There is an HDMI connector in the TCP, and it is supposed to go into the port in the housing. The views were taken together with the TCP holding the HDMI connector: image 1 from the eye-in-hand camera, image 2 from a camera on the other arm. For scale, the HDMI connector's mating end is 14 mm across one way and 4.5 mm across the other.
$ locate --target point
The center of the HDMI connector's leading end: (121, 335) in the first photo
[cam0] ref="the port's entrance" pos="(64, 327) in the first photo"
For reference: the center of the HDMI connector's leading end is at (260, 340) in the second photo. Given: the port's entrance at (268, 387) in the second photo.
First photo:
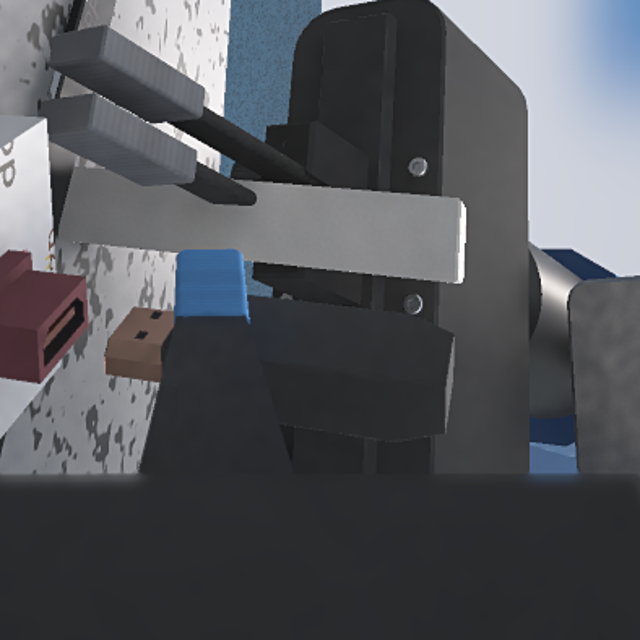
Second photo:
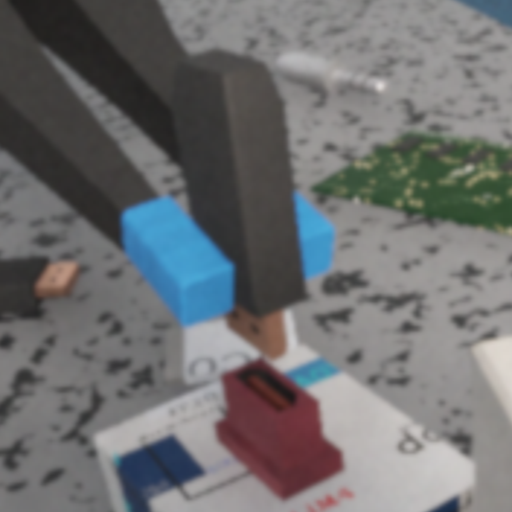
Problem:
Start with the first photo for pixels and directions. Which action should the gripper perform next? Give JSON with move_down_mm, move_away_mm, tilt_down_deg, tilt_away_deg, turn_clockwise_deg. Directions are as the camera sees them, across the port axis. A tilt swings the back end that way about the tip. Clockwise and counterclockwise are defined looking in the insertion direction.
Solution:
{"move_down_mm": 0.0, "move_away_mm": 0.0, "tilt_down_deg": 0, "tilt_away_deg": 0, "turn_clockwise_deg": 0}

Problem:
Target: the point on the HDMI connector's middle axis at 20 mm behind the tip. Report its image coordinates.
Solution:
(257, 354)

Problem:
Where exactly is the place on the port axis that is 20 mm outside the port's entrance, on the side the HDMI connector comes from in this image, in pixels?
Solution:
(195, 345)

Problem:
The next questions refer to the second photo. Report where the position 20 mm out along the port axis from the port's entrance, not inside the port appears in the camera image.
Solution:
(251, 278)

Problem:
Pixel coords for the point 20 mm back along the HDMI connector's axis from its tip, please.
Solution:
(243, 224)

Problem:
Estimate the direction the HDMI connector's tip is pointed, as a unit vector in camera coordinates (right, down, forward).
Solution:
[0.07, 0.85, 0.52]

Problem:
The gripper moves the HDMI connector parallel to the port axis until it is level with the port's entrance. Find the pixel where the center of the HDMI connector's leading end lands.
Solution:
(268, 387)

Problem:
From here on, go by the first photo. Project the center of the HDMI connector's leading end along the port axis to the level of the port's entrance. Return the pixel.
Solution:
(64, 327)
